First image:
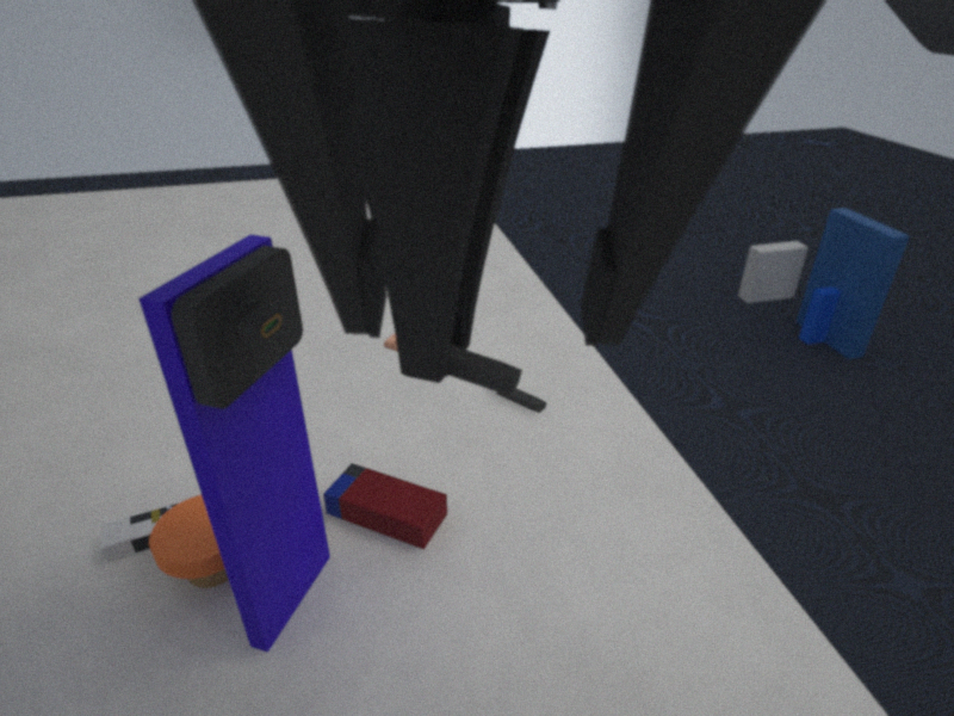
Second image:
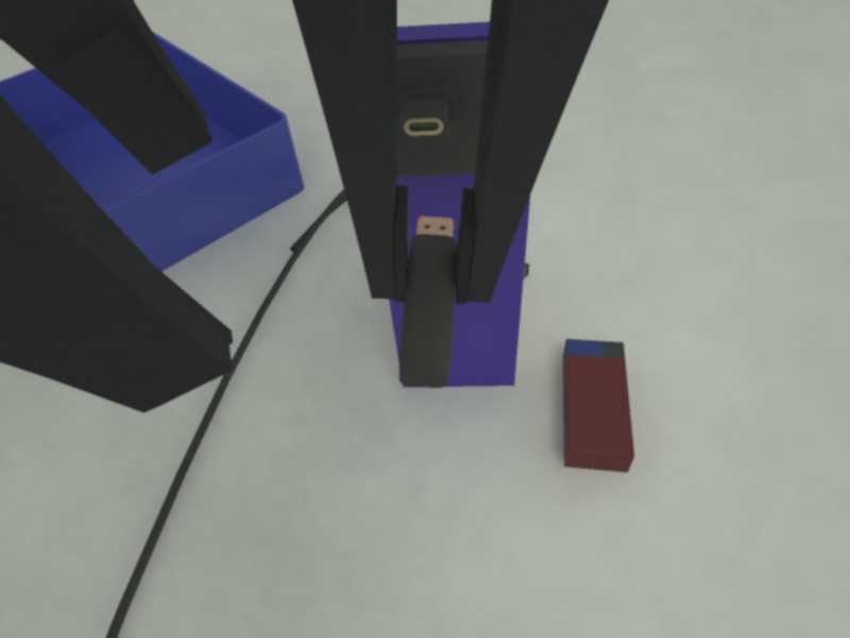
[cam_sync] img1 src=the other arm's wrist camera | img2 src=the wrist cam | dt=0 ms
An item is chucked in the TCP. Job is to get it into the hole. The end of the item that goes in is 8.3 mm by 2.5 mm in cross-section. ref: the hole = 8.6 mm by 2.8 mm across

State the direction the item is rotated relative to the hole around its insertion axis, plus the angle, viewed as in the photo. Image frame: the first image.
clockwise, 5°

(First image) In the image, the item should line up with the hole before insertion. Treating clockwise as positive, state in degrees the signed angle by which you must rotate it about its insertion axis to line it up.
-5°

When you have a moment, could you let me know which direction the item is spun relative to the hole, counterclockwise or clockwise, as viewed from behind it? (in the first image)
Clockwise

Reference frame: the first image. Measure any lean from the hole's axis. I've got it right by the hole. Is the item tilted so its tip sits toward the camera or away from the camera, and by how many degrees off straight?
Tip toward the camera, 2°

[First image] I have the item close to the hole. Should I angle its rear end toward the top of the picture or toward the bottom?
Top

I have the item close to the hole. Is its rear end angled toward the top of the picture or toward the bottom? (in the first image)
Bottom

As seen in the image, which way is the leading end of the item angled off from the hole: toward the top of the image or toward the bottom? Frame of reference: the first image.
top

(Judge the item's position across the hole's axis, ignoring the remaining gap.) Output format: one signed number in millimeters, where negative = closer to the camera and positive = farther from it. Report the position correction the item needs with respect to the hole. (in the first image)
-3

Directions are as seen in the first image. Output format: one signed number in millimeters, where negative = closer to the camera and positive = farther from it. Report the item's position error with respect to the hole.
3

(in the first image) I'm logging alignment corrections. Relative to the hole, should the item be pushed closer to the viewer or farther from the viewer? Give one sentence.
It should be pushed closer to the viewer.

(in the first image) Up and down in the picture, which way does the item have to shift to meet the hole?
Down
